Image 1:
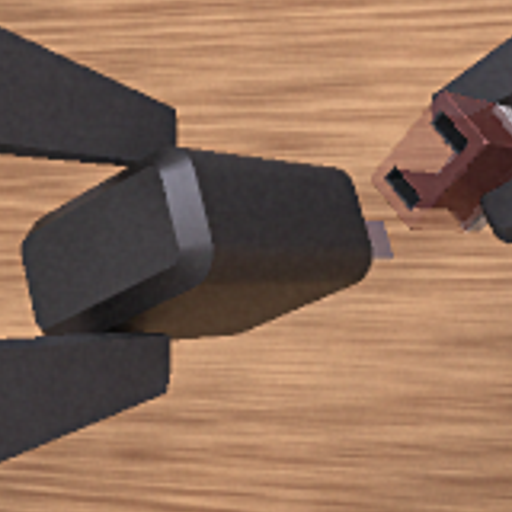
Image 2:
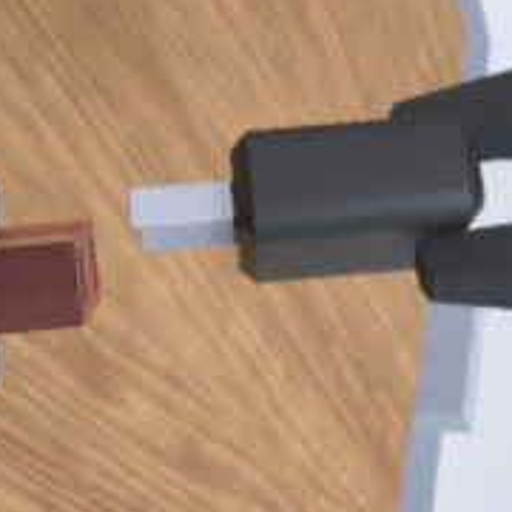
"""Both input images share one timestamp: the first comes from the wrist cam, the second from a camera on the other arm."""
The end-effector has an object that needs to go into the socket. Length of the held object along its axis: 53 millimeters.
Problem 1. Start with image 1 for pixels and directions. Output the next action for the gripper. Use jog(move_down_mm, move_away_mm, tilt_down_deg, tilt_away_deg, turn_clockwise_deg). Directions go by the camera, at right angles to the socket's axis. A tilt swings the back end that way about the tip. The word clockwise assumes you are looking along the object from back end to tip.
jog(-16.1, -8.8, 1, 0, -23)
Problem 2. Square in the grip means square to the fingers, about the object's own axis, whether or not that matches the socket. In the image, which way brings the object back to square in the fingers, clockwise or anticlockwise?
clockwise
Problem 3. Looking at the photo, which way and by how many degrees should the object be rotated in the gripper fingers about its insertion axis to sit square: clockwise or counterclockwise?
clockwise, 21°
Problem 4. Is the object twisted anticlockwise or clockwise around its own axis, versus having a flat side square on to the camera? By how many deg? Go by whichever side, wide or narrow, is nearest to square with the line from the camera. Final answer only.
21° anticlockwise
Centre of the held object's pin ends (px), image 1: (356, 254)
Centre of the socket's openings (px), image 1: (425, 160)
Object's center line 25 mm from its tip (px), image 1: (253, 253)
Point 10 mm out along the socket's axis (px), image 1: (390, 156)
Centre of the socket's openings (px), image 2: (88, 269)
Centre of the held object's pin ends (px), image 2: (133, 223)
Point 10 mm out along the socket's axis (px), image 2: (158, 262)
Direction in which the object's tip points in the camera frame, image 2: [-1.00, 0.09, -0.02]
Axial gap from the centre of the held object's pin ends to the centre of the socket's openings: 6 mm
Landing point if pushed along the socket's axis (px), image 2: (99, 226)
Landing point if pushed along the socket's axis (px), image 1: (376, 254)
